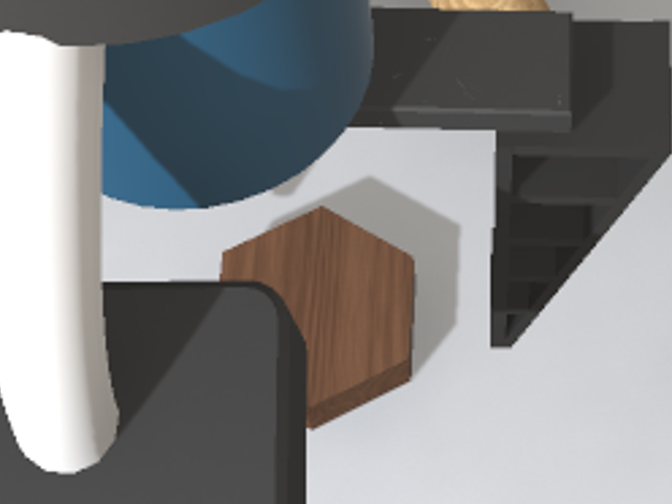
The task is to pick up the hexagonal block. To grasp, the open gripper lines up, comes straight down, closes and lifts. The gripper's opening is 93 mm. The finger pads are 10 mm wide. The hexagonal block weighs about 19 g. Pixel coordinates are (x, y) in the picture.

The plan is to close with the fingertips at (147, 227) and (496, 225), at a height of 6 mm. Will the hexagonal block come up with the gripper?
No
